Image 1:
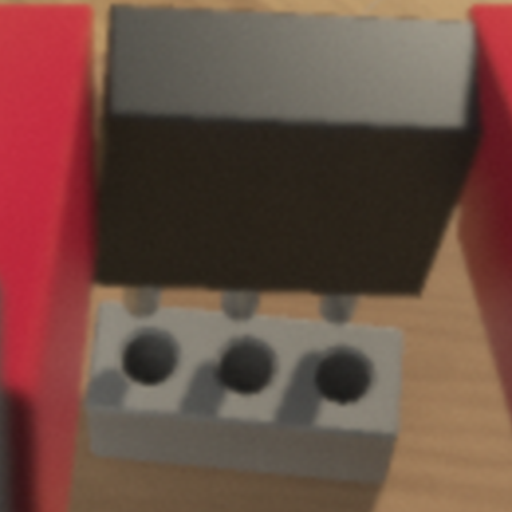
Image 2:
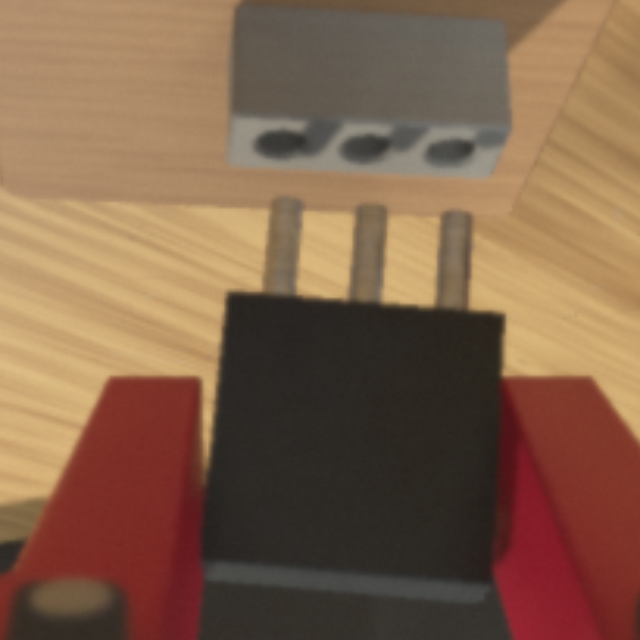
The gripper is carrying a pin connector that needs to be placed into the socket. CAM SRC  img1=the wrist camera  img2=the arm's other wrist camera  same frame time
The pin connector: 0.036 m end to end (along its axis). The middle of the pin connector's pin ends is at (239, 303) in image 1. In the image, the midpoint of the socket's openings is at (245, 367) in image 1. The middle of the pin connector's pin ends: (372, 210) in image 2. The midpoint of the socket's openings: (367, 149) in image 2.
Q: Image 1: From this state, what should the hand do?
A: Swing the pin connector's rear end 4.8° left and 3.9° closer to the camera, pivoting on its tip. Roll it 5.7° clockwise, as seen from its rear end. Shift the pin connector 1 mm right and 4 mm closer to the camera. Then push it straight in.
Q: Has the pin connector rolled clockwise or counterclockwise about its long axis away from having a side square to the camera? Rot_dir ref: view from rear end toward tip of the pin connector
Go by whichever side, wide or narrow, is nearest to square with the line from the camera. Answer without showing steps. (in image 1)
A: counterclockwise
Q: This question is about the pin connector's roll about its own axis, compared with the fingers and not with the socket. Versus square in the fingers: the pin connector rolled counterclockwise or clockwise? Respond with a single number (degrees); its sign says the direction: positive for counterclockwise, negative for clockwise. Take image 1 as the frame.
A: 0.2
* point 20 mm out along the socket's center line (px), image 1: (251, 269)
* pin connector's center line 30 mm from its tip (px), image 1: (285, 110)
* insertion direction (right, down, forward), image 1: [0.00, 0.52, 0.86]
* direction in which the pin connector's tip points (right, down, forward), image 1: [-0.09, 0.57, 0.82]
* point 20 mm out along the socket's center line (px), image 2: (371, 346)
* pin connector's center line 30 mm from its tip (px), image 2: (347, 518)
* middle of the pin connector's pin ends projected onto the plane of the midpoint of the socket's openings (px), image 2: (371, 169)
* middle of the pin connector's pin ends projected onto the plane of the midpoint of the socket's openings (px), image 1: (238, 324)
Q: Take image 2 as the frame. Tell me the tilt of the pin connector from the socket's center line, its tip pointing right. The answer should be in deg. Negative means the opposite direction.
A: 5.3
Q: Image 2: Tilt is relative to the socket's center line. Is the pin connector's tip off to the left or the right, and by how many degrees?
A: The right, 5.3°
